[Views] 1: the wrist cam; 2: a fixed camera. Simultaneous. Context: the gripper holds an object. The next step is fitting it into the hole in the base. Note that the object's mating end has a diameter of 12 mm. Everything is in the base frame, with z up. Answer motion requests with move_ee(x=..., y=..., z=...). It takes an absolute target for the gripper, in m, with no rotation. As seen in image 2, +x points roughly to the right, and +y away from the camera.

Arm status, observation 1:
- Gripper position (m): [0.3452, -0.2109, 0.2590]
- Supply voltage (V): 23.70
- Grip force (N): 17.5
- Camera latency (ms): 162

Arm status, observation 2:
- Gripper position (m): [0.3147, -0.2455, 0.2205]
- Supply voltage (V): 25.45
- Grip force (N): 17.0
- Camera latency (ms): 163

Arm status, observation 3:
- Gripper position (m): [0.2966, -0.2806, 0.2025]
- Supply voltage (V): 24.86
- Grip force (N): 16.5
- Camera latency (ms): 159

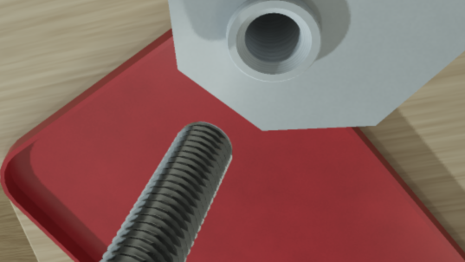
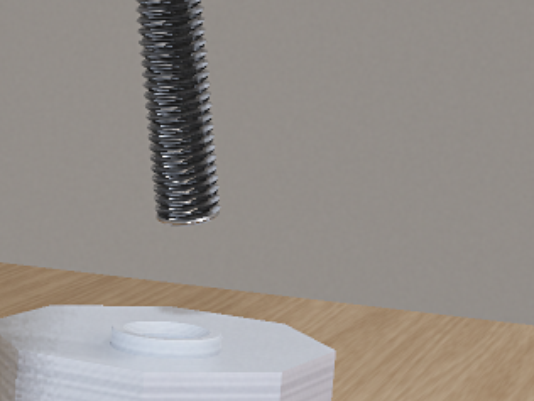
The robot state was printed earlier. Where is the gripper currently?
[0.2966, -0.2806, 0.2025]
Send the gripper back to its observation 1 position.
move_ee(x=0.3452, y=-0.2109, z=0.2590)
